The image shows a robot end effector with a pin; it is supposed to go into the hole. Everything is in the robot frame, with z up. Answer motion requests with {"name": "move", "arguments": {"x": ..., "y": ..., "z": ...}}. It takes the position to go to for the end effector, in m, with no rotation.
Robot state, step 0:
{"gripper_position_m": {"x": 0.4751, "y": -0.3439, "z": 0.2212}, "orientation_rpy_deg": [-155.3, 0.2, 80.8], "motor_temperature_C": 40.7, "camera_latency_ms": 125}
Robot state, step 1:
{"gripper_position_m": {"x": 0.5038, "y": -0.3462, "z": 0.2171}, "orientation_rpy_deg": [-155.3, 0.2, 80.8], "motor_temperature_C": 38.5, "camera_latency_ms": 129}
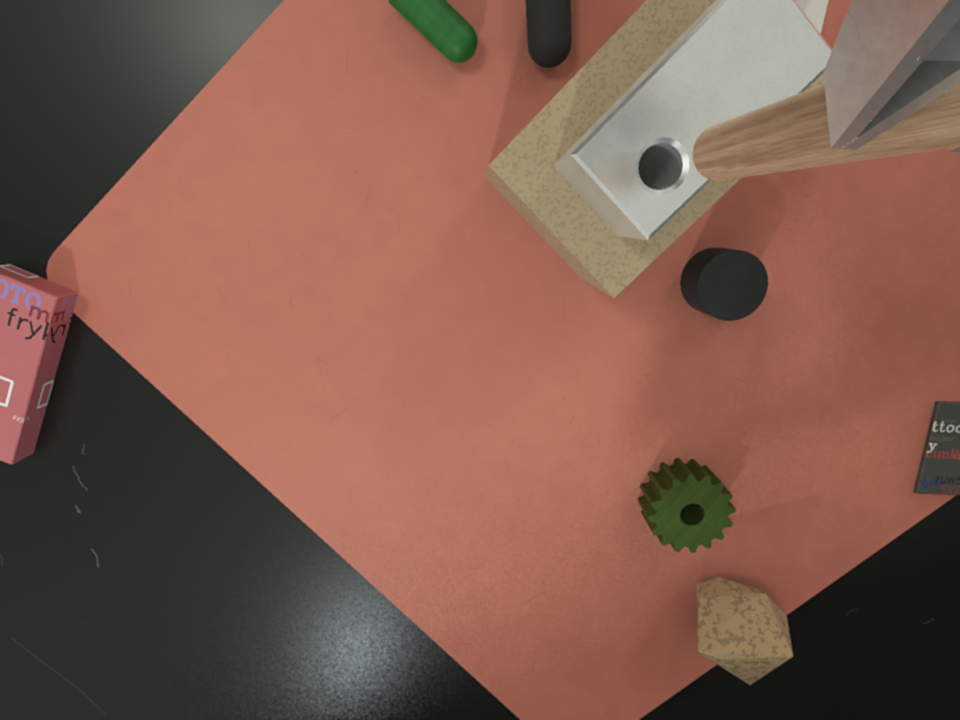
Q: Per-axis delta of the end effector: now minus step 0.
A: {"x": 0.0287, "y": -0.0023, "z": -0.0041}

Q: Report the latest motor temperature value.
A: 38.5 C
